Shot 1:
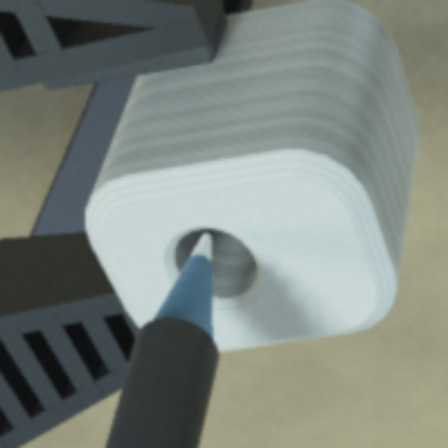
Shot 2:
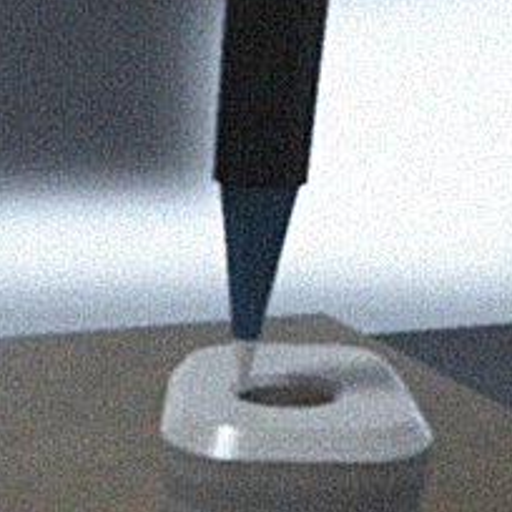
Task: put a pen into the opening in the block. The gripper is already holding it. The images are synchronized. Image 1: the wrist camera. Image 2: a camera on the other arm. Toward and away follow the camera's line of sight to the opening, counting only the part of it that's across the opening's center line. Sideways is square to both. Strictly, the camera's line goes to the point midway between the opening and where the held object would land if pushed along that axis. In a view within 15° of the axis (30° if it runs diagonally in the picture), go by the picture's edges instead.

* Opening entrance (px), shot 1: (214, 269)
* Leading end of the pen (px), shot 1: (207, 236)
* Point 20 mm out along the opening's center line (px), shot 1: (180, 393)
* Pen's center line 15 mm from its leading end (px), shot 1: (182, 333)
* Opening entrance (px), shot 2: (286, 389)
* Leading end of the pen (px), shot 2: (241, 384)
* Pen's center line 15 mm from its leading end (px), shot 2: (257, 210)
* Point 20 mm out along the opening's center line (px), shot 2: (303, 147)
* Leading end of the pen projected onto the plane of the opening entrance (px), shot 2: (241, 386)
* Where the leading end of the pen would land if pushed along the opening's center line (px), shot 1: (207, 235)
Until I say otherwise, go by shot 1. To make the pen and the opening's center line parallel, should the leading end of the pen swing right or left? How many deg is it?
Right, 1 deg
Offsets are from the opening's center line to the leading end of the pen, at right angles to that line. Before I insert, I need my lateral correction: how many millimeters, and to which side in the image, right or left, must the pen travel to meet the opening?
2 mm, right
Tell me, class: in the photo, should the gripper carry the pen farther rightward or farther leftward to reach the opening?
It should carry it farther rightward.
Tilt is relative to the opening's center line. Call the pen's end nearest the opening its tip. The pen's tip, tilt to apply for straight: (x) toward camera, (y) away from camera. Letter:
y
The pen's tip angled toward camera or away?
toward
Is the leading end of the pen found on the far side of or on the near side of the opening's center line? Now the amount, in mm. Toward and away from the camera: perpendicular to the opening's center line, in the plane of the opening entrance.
Near side, 4 mm
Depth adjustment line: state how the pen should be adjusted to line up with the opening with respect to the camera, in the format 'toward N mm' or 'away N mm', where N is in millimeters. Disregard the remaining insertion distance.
away 4 mm
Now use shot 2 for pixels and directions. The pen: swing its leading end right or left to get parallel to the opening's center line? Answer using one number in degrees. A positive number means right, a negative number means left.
3
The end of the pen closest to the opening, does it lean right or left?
It leans left.
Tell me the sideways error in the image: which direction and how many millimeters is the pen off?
Left, 4 mm
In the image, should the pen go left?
No
